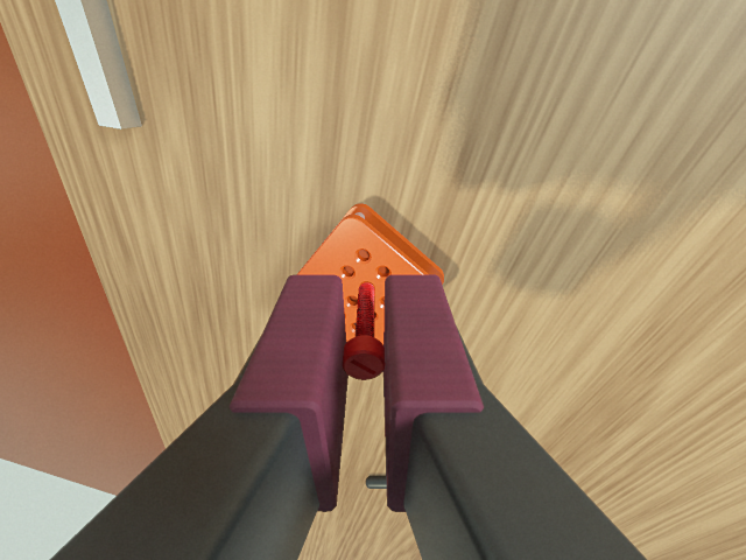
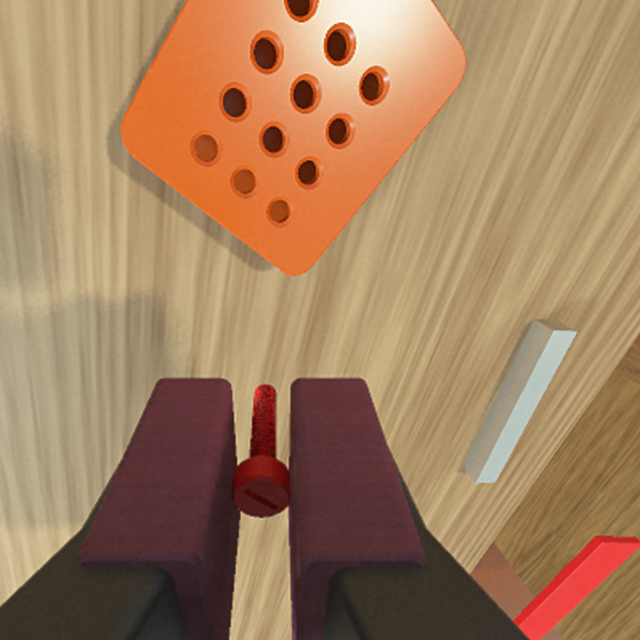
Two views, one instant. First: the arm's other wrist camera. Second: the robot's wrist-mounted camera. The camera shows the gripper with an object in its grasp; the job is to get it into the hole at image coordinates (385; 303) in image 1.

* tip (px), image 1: (366, 289)
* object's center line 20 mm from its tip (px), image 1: (364, 349)
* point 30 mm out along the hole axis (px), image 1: (374, 349)
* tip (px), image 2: (265, 392)
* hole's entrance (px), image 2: (235, 102)
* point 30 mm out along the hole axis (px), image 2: (253, 98)
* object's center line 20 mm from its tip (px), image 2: (262, 475)
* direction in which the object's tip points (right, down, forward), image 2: [0.00, -0.54, 0.84]
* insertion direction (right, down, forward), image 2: [-0.18, -0.54, 0.82]
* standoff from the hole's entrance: 52.4 mm
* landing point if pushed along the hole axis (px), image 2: (235, 288)
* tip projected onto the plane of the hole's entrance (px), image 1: (394, 214)

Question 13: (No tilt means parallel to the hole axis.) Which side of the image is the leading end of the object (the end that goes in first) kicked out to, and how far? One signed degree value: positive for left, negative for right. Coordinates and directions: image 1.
10°

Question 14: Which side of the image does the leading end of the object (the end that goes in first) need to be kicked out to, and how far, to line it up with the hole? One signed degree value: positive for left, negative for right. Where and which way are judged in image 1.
-10°

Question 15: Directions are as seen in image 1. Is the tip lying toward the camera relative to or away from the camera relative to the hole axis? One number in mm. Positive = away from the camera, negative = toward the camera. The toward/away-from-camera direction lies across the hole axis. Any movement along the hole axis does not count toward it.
-42.4

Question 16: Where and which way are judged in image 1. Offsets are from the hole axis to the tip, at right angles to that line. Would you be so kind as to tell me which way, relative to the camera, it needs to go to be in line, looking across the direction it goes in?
Away from the camera
